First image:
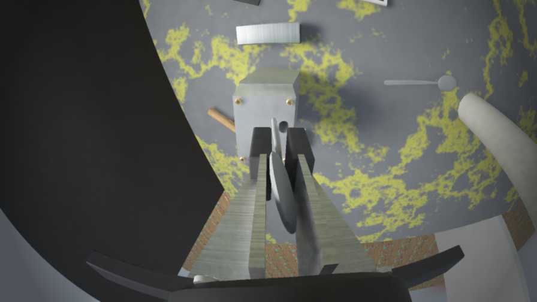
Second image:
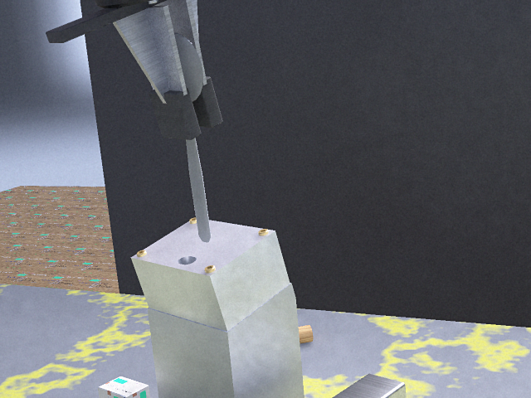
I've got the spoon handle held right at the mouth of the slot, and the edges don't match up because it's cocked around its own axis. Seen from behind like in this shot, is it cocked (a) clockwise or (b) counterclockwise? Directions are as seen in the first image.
b
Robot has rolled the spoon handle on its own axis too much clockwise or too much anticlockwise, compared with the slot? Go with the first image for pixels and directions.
anticlockwise
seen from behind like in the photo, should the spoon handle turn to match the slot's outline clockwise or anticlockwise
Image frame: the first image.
clockwise
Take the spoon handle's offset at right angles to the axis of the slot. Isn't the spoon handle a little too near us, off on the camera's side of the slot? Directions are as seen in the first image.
Yes
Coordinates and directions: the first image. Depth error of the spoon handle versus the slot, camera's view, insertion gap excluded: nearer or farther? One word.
nearer
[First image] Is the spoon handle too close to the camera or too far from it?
Too close
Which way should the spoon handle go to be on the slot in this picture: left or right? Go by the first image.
right
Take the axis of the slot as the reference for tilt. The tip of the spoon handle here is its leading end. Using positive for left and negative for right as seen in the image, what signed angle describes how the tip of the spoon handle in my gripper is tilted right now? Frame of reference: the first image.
2°
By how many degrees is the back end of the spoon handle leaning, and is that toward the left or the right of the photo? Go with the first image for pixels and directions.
2°, toward the right.
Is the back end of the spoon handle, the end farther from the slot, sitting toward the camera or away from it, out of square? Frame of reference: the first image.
Toward the camera
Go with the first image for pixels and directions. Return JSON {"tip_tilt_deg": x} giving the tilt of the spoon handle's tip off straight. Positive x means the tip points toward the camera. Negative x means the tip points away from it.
{"tip_tilt_deg": -14}
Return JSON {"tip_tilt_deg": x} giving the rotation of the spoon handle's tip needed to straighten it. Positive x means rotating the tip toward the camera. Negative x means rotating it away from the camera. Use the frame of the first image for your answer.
{"tip_tilt_deg": 14}
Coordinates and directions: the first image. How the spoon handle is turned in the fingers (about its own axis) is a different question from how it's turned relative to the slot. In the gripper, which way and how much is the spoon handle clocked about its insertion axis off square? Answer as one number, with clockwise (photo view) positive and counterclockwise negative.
-20°
